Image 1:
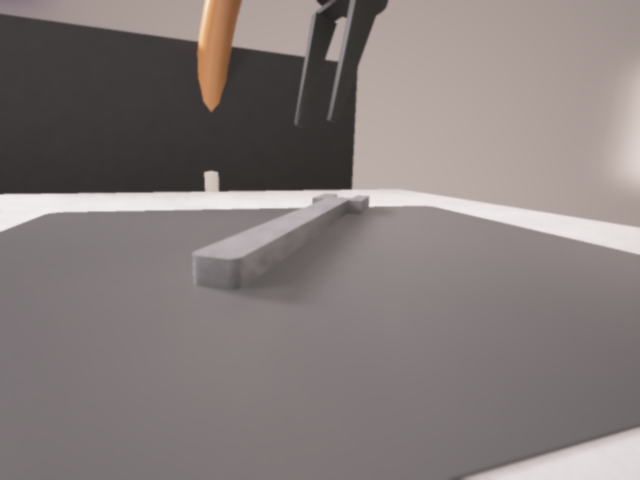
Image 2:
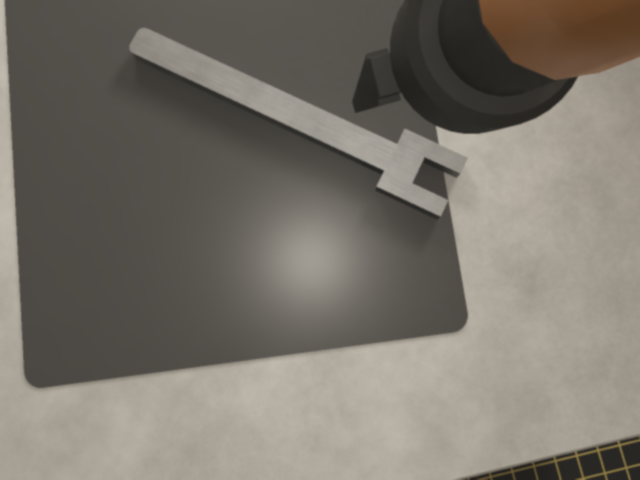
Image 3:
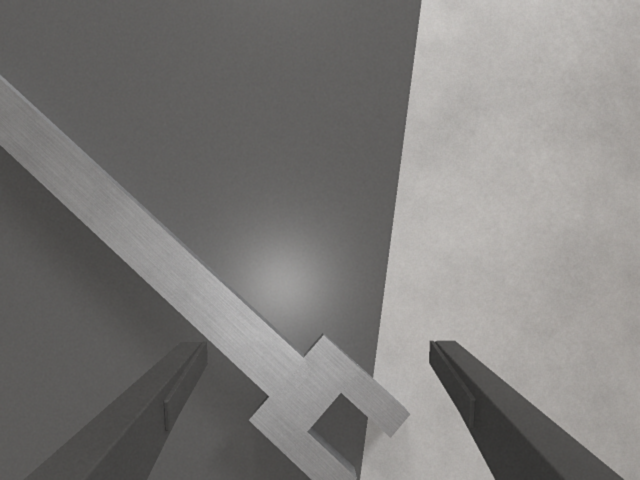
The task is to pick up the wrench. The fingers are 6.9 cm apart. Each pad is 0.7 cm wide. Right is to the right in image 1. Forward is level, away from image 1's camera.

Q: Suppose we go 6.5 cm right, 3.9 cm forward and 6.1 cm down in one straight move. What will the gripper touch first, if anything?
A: Nothing
